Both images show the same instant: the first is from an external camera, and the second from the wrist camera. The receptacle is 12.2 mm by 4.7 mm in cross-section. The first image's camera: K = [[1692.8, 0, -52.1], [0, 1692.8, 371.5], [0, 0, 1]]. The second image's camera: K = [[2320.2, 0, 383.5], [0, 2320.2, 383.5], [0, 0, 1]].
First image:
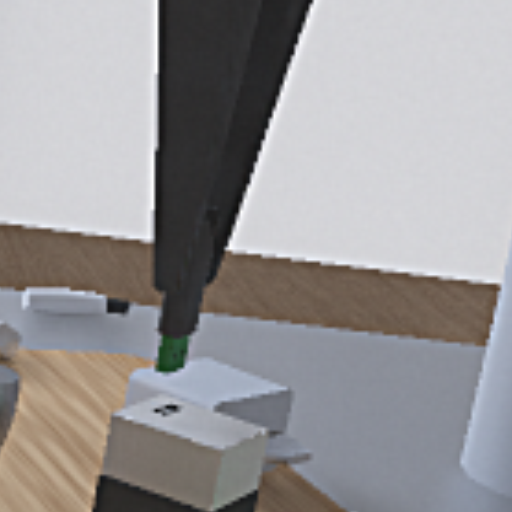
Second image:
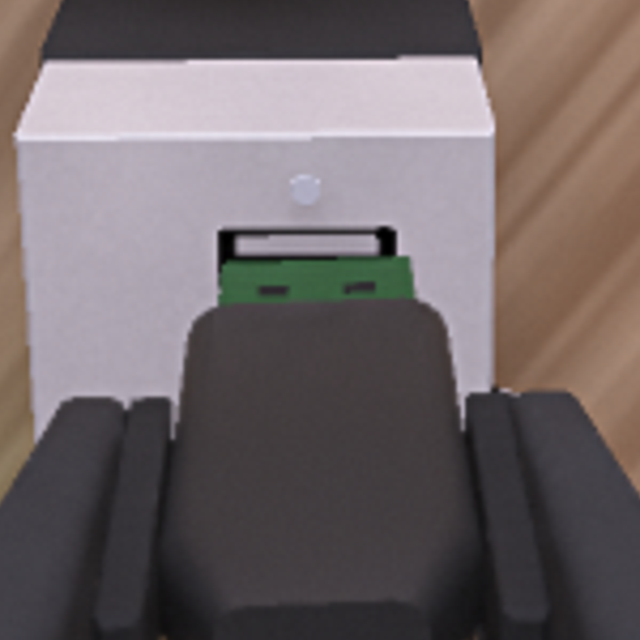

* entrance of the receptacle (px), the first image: x=167, y=409
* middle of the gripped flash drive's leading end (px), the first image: x=169, y=369
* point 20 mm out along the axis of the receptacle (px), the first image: x=179, y=348
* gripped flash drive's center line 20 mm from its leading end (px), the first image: x=181, y=307
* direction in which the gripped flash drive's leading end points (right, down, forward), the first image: [-0.14, 0.95, 0.29]
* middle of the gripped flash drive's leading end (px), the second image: x=317, y=292
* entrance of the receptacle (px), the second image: x=307, y=260
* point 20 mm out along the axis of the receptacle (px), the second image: x=307, y=369
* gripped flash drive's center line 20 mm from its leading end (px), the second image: x=319, y=415
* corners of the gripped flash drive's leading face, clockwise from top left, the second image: x=221, y=262, x=411, y=255, x=413, y=321, x=224, y=329
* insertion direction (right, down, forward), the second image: [-0.03, -0.38, 0.93]
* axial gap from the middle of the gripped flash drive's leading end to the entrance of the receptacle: 12.3 mm
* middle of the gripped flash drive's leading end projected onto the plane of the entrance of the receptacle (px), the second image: x=316, y=230
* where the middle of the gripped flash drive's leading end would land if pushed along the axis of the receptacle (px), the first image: x=162, y=407

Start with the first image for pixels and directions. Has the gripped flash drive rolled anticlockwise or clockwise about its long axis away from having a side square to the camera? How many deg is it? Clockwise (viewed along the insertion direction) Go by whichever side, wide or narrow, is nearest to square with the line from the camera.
Hard to tell from this view: probably between 38 deg clockwise and 6 deg anticlockwise. I'd look again from closer, or from another side.

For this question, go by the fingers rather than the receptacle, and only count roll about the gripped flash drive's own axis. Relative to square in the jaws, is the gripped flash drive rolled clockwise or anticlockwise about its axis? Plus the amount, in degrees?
anticlockwise, 2 deg

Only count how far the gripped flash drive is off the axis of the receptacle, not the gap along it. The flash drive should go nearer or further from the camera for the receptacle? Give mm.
Nearer, 1.6 mm.

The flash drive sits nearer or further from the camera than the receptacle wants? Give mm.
Further, 1.6 mm.

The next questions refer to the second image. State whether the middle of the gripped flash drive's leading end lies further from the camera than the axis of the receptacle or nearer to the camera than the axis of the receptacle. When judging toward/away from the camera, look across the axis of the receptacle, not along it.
nearer
